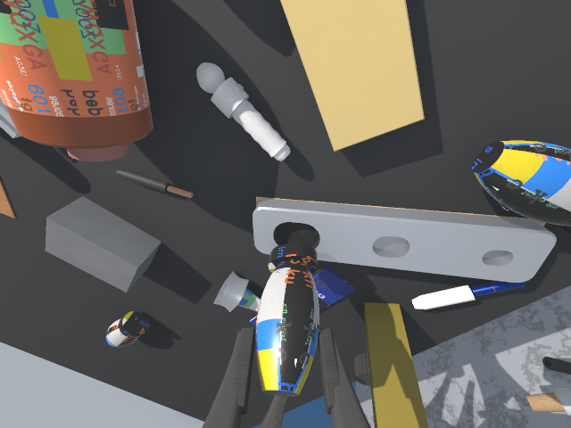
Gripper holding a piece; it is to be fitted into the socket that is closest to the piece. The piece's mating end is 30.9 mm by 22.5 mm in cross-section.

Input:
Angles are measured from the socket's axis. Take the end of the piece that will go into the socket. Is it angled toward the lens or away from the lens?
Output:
Toward the lens
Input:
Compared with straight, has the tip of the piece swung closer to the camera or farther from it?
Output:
closer
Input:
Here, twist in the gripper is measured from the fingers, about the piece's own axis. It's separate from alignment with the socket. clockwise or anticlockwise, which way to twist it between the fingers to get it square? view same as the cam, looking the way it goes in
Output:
clockwise
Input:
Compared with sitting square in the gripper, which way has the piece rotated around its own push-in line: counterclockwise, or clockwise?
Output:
It has rotated counterclockwise, by 25.0 degrees.
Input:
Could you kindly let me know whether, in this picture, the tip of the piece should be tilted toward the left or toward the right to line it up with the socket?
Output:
The tip should be tilted toward the right.
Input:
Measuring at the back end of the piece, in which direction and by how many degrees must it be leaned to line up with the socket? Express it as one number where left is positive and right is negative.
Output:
+6.6°
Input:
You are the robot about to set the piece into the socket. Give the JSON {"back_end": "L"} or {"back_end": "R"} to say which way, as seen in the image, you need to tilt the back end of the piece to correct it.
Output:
{"back_end": "L"}
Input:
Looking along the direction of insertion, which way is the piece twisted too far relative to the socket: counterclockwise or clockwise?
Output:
counterclockwise
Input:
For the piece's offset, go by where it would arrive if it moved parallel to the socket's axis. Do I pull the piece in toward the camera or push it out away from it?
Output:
Pull it in toward the camera, 6.6 mm.
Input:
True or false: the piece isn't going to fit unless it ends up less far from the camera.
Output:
True
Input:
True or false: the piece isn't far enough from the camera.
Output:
False
